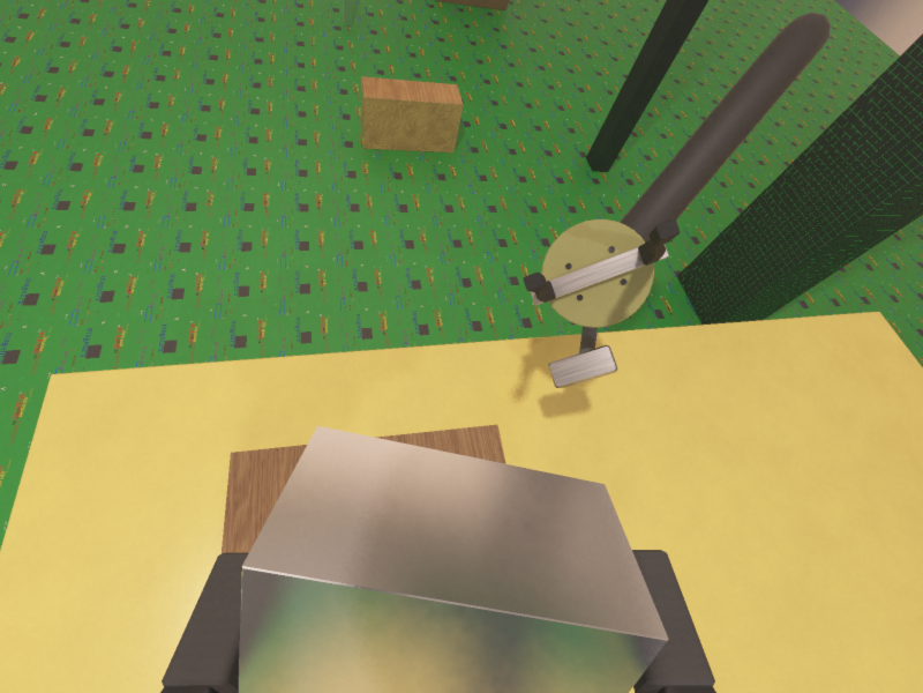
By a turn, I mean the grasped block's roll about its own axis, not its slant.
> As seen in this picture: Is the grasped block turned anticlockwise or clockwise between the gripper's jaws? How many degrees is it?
15 deg clockwise
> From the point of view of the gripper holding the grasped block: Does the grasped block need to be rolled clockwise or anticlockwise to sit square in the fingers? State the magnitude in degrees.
15 deg anticlockwise
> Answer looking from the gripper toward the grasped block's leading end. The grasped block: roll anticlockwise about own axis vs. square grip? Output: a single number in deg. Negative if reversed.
-15
